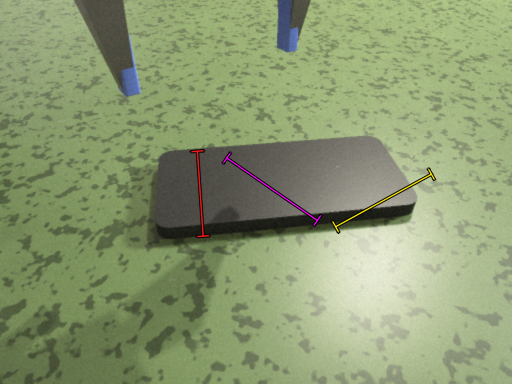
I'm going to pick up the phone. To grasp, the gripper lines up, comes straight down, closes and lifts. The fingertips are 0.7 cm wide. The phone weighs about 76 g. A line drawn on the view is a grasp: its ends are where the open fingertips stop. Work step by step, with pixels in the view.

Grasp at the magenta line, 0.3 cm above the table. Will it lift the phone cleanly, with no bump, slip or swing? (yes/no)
Open fingertips: (226, 157) and (317, 220)
Way in: a finger hits the phone at (220, 152).
Answer: no
